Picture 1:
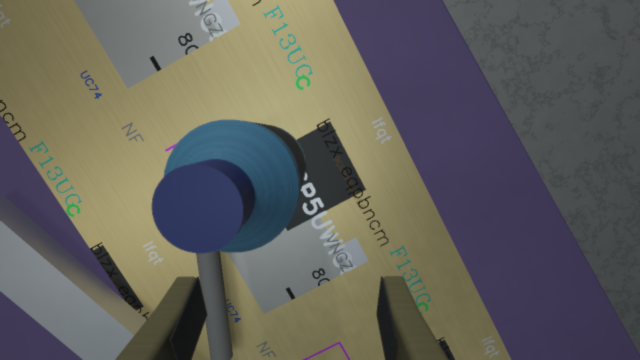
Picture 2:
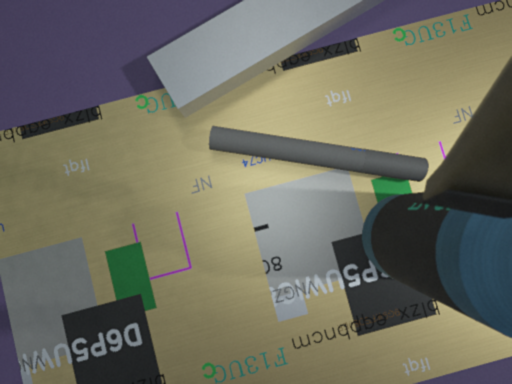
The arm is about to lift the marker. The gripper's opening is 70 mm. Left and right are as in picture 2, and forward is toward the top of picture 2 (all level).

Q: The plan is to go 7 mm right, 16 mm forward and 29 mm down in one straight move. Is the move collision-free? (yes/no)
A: yes
